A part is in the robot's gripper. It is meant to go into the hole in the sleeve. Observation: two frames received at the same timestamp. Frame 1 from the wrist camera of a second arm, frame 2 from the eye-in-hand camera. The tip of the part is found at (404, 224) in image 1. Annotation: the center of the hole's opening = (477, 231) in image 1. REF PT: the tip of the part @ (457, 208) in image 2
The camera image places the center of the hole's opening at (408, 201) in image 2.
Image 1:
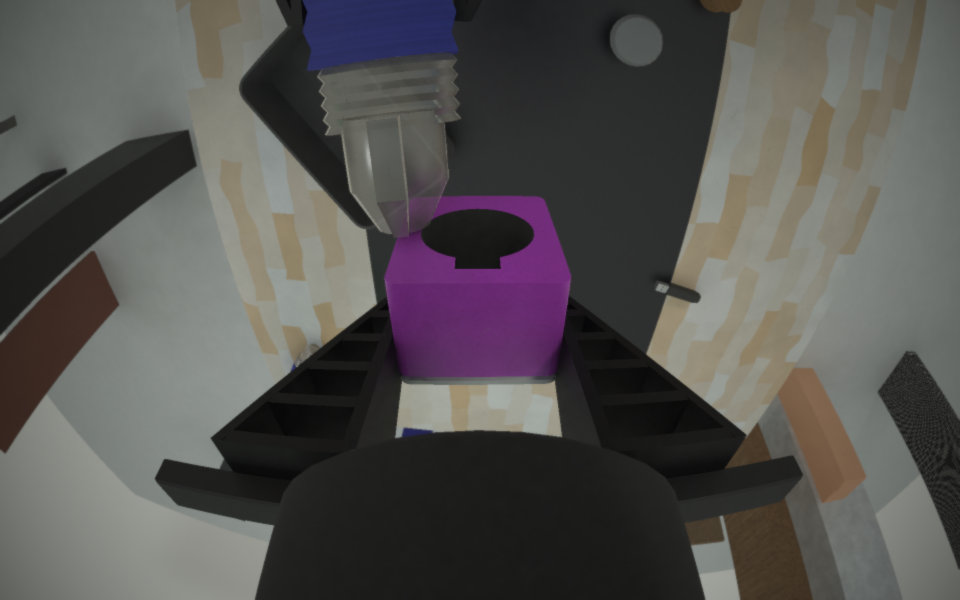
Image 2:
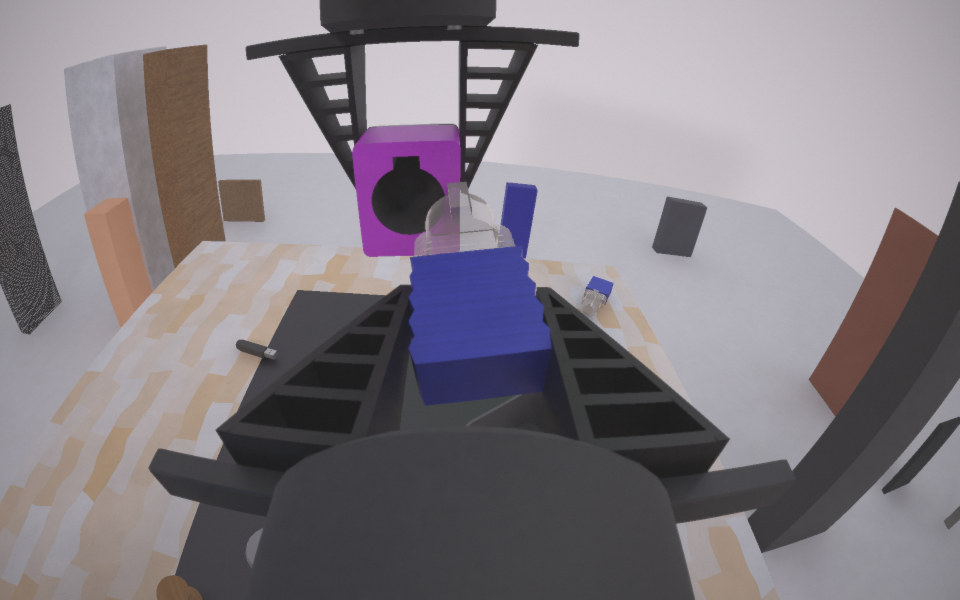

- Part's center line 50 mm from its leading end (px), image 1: (382, 21)
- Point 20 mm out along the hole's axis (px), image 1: (477, 152)
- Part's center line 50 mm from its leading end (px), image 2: (471, 294)
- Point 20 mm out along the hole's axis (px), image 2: (403, 224)
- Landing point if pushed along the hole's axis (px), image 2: (457, 207)
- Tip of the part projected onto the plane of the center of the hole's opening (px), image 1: (404, 227)
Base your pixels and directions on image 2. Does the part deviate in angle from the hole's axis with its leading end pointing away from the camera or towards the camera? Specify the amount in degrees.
Towards, 4.6°
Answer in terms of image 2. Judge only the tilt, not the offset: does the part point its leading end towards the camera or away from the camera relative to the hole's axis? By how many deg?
Towards, 4.6°
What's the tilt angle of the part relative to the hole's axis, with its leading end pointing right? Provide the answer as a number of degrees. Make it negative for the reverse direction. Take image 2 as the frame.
-3.4
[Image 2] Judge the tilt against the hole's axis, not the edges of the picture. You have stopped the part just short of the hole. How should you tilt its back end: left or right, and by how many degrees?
Left, 3.4°
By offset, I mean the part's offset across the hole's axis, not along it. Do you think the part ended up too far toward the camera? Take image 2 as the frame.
No
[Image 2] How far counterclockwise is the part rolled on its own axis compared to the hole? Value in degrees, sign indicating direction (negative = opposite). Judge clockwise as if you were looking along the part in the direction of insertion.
+4.1
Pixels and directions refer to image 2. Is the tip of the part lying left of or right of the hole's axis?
Right
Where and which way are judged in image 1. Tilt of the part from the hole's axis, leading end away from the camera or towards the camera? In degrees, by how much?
Towards, 5.2°
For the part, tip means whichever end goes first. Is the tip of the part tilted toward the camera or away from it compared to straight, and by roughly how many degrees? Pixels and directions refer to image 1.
Toward the camera, 5.2°
